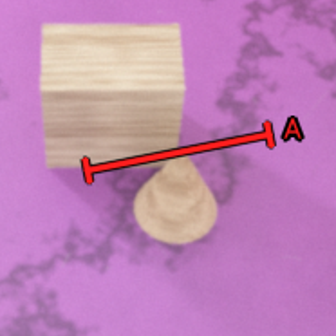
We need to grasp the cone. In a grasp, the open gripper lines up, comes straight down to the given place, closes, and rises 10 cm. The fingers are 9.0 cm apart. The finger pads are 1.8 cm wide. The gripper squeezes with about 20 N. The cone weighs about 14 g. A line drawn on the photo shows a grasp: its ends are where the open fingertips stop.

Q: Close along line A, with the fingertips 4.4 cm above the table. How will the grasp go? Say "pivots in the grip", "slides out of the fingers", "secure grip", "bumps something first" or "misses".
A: secure grip
